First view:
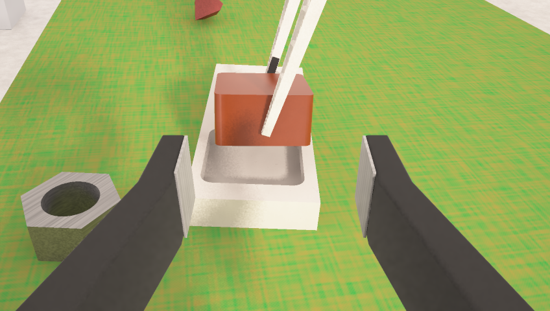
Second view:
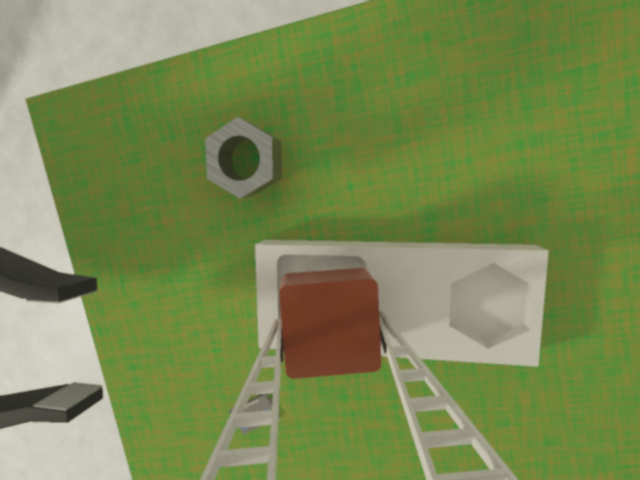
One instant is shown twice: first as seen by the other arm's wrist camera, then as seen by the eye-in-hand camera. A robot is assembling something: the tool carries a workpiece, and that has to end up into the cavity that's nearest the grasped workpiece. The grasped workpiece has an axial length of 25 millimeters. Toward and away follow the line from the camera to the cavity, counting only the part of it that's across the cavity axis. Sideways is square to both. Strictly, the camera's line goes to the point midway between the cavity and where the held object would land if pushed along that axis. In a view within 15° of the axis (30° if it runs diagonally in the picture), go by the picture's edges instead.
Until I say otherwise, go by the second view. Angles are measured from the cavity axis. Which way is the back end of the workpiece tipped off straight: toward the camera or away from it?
The back end is tipped toward the camera.
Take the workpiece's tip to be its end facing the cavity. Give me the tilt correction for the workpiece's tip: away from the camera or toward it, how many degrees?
Toward the camera, 6°
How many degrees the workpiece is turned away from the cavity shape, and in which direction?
3° counterclockwise
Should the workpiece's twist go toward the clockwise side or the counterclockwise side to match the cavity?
clockwise
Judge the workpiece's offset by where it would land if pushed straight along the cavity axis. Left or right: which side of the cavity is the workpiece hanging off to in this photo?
right
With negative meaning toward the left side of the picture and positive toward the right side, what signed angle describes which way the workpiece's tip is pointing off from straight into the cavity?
-10°
